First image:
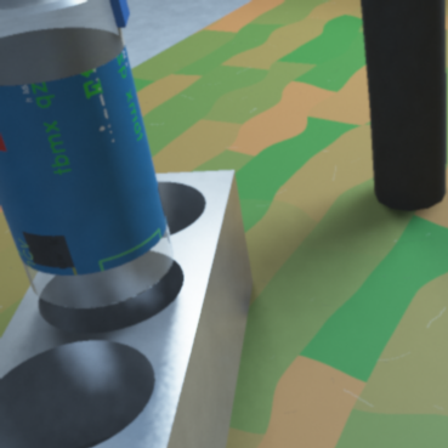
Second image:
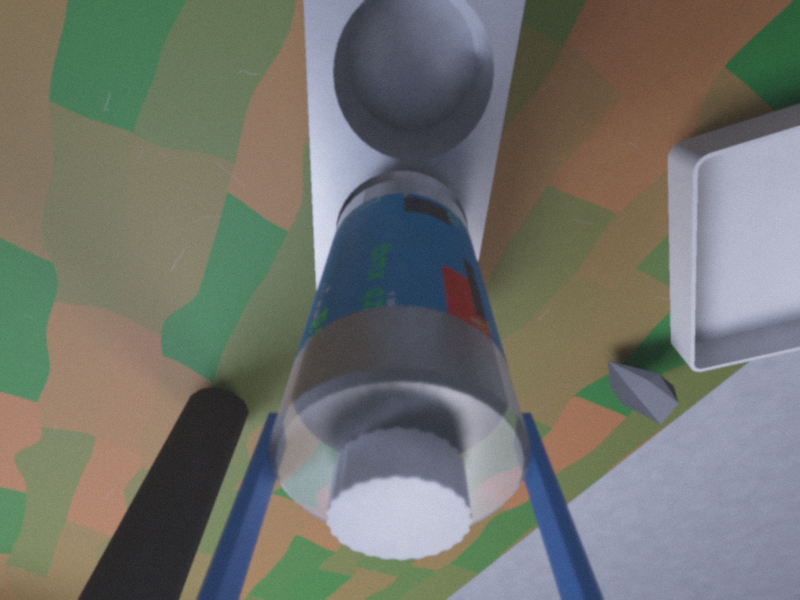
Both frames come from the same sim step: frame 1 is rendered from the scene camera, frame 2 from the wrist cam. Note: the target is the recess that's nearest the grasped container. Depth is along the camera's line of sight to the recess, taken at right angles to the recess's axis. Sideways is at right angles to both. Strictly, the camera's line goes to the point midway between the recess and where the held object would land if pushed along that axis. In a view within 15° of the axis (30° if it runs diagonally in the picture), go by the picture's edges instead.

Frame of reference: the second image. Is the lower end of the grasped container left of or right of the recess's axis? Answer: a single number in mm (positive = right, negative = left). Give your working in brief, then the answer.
Leading end at (402, 243), recess at (401, 236)
Gap along the axis ≈ 12.3 mm
Pushed straight in, it lands at (402, 232)
Its miss has a component of 0.4 px right
Scale that way ≈ 2.07 px/mm
Offset = 0.4 / 2.07 = 0.2 mm
So: 0.2
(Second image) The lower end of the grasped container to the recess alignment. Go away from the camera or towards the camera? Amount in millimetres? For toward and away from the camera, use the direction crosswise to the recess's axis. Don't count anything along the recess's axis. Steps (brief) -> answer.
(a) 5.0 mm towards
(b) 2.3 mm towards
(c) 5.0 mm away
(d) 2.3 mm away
The second image: leading end at (402, 243), recess at (401, 236)
The first image: leading end at (104, 268), recess at (112, 288)
Let g be the gap along the axis, d the offset away from the second image's camera, and s the offset to the right in the second image
s ≈ 0.2 mm
In the second image it looks 3.1 mm out along the axis: 0.42 g + 0.91 d = 3.1
In the first image it looks 9.2 mm out along the axis: 0.84 g + 0.52 d + 0.18 s = 9.2
Solving: g = 12.3 mm, d = -2.3 mm
So: d
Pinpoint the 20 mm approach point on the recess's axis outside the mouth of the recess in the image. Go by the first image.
(101, 251)
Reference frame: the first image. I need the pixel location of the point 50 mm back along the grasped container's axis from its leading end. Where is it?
(73, 167)
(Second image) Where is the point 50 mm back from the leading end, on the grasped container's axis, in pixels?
(401, 304)
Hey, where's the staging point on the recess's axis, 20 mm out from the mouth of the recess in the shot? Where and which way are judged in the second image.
(401, 255)
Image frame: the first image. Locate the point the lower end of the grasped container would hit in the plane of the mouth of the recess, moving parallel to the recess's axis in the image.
(111, 291)
